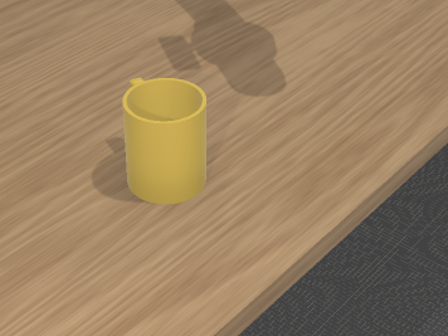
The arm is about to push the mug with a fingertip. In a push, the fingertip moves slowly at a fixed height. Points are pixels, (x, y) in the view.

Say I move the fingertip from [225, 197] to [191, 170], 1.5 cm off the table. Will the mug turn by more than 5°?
Yes
